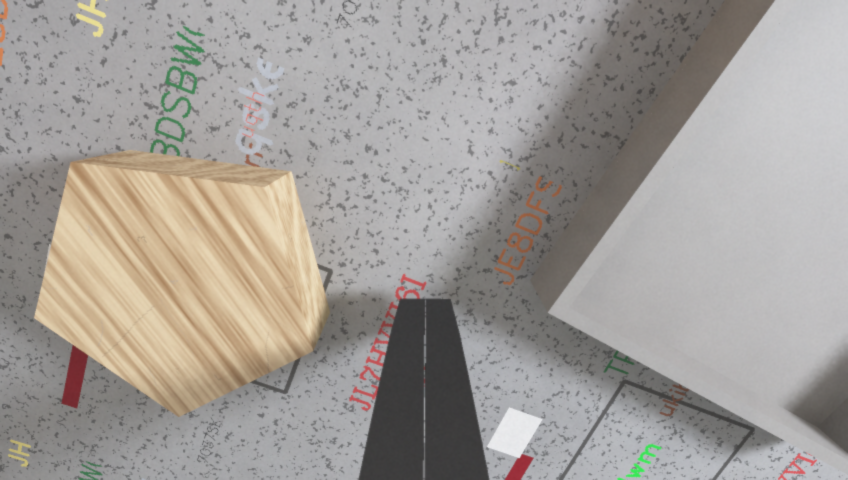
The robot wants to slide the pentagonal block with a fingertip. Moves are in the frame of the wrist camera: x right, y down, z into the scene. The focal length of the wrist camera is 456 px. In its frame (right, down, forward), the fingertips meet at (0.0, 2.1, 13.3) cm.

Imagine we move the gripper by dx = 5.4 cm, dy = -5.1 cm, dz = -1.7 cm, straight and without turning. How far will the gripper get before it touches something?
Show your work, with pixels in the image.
Path of the gripper's tip: (425, 313) to (640, 123)
Height above the table: 1.0 cm to 1.0 cm
After 4.6 cm, a finger hits the tray at (588, 256).
Answer: About 4.6 cm
